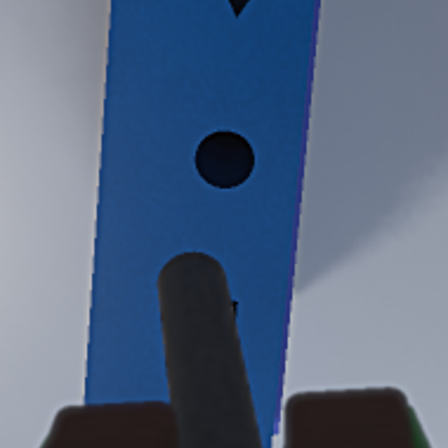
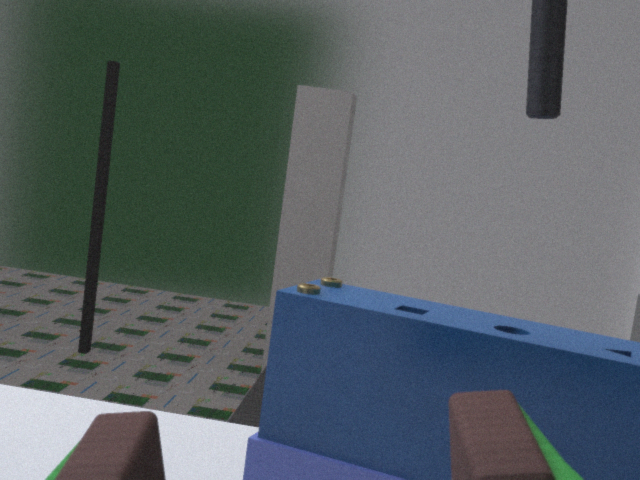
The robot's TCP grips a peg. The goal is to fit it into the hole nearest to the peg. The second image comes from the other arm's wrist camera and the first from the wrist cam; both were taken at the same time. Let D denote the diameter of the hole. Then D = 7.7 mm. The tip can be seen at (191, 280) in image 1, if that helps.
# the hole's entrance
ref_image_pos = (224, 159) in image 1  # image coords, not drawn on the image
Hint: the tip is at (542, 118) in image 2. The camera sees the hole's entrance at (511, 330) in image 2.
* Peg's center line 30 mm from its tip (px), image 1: (216, 435)
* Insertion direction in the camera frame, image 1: [0.03, -0.21, 0.98]
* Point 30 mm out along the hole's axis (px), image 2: (534, 189)
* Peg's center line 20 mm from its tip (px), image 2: (548, 17)
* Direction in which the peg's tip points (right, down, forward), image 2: [0.00, 0.98, 0.21]
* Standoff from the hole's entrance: 44.8 mm
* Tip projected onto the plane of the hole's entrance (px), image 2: (508, 328)
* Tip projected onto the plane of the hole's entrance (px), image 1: (216, 165)
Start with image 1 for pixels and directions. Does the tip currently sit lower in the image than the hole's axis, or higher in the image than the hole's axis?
Lower
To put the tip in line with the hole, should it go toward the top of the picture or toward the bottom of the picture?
Up
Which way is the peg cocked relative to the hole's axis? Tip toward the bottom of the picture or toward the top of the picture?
Up
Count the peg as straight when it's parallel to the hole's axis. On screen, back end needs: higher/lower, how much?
Higher, 5°
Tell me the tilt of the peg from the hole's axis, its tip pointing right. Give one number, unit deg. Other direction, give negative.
-8
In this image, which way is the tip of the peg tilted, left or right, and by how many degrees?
Left, 8 degrees
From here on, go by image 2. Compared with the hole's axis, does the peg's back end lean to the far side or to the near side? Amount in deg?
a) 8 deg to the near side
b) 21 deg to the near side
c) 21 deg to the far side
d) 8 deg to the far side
a
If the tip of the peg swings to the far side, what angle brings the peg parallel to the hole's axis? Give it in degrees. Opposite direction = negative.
-8
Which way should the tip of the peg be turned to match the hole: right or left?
Left
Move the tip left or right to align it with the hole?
Right
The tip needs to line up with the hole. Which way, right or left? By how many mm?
Right, 0.7 mm
